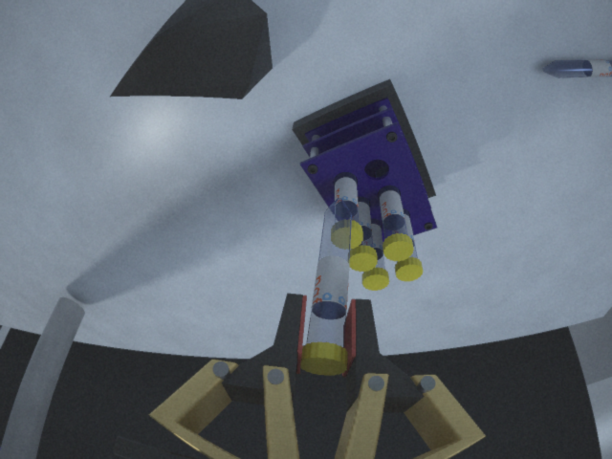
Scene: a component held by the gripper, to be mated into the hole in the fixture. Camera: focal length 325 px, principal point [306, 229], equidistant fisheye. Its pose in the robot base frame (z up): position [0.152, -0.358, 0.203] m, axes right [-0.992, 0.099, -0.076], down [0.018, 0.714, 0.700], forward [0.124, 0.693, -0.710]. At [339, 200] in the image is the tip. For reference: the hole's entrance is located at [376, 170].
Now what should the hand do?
Swing the component's rear end 3° to the right, pivoting on its tip. Shift the component 21 mm to the right and 7 mm further from the camera. Then guide it straight in.
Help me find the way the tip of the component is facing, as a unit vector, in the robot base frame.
[-0.05, 0.01, -1.00]
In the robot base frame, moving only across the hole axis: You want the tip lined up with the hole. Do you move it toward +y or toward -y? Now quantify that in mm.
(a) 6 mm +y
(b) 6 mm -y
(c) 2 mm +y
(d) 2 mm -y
a
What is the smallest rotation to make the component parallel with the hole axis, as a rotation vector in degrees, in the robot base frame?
[0, -3, 0]
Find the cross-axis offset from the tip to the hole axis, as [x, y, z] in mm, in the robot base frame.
[-21.1, 5.5, 0.0]
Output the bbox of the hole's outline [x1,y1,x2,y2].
[364, 159, 389, 180]
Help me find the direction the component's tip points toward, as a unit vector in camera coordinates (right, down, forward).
[0.13, -0.69, 0.71]
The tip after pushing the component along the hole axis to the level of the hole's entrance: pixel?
[339, 162]
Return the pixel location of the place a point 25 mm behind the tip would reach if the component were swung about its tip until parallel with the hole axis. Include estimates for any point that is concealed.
[339, 238]
